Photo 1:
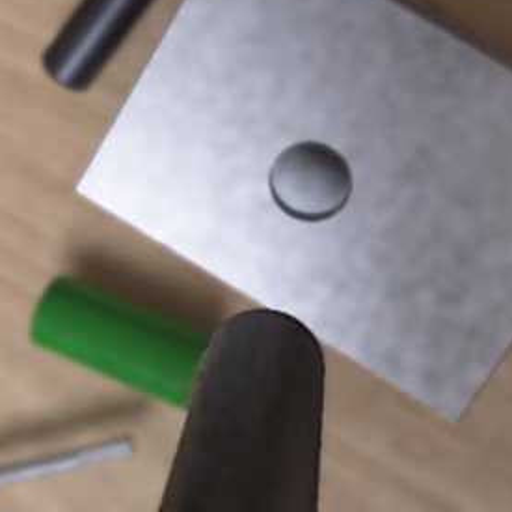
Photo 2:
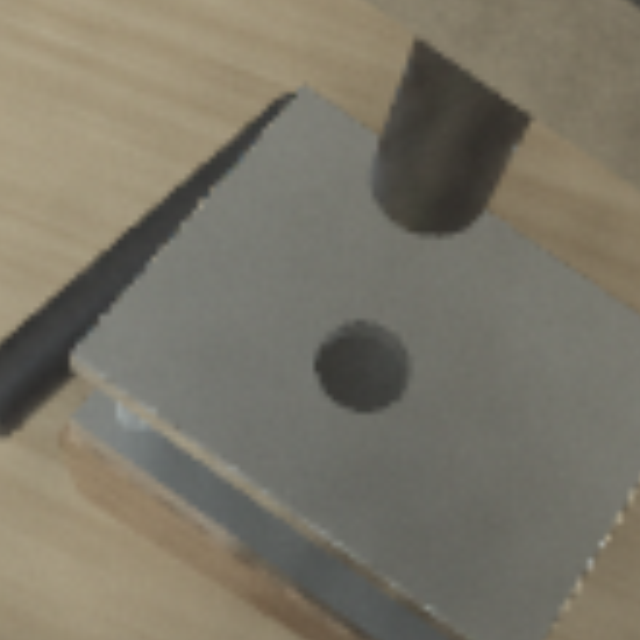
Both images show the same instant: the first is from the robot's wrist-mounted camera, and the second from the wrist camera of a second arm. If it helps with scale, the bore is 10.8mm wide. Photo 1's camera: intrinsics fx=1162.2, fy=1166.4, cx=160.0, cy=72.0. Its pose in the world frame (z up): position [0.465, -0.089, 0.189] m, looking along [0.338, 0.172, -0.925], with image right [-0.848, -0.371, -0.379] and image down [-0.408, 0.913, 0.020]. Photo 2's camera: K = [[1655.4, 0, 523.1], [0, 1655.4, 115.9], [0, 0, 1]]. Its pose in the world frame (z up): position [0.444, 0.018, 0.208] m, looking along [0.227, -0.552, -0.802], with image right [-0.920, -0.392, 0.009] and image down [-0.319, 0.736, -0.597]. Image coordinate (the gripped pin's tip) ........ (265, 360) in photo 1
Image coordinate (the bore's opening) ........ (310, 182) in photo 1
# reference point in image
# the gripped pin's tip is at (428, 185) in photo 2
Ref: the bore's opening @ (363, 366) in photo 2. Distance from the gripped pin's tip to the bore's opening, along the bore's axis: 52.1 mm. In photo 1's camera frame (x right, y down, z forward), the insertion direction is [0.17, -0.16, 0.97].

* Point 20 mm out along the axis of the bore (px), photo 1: (303, 225)
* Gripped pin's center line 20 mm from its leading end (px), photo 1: (245, 474)
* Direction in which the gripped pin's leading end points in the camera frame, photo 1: [0.16, -0.16, 0.97]
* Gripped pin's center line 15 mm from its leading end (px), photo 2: (464, 101)
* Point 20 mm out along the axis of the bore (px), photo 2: (391, 299)
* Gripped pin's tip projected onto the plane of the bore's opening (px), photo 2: (345, 388)
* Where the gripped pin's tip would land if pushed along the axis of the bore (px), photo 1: (296, 202)

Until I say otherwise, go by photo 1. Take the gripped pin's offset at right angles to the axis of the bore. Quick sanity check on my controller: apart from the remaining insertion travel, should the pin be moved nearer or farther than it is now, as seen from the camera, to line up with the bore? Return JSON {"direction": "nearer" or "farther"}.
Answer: {"direction": "nearer"}
